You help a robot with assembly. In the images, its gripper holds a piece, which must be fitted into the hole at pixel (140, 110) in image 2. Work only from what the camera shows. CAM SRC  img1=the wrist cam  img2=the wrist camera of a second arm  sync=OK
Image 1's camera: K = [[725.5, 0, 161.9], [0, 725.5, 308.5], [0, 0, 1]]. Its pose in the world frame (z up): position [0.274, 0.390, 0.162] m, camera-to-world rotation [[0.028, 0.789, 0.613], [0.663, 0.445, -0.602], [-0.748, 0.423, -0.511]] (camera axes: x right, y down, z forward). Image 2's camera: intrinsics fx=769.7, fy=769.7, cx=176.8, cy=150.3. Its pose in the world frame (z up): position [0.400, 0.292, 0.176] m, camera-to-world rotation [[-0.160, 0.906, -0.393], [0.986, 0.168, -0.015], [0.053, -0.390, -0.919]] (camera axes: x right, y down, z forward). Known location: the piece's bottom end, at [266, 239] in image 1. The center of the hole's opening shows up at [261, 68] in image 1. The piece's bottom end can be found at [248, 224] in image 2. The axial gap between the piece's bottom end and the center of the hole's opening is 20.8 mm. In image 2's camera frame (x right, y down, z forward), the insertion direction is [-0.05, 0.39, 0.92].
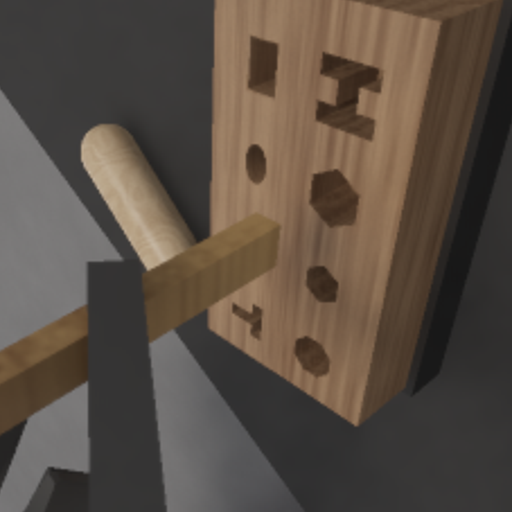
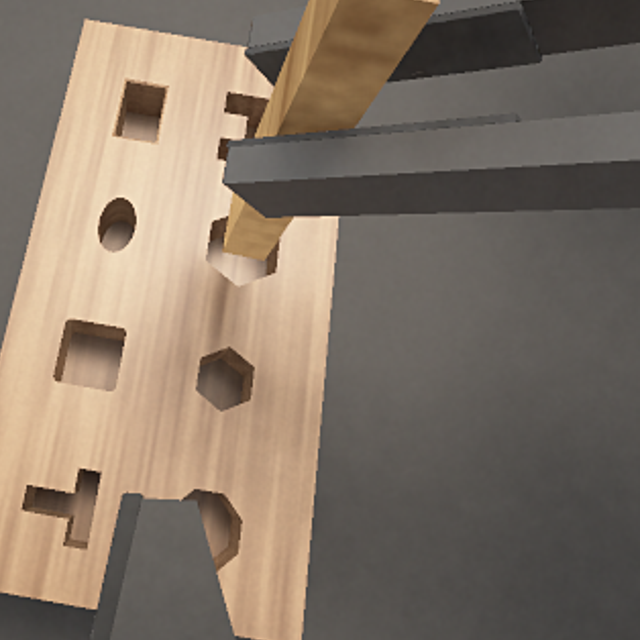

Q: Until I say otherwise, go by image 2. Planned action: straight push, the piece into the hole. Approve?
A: Not yet. Move the piece 22.6 mm left and 26.8 mm away from the camera. Then slide it straight in.
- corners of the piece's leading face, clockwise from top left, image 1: [256, 212], [280, 224], [276, 266], [252, 253]
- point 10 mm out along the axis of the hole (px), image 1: [231, 79]
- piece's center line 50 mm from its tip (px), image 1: [85, 343]
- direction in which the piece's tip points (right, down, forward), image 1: [0.74, -0.43, 0.52]
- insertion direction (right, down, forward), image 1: [0.75, -0.42, 0.51]
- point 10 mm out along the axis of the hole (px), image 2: [141, 87]
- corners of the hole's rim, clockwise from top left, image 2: [126, 80], [166, 87], [155, 142], [114, 134]
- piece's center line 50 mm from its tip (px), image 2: [324, 78]
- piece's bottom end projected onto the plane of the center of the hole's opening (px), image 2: [233, 258]
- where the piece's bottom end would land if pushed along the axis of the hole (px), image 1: [326, 206]
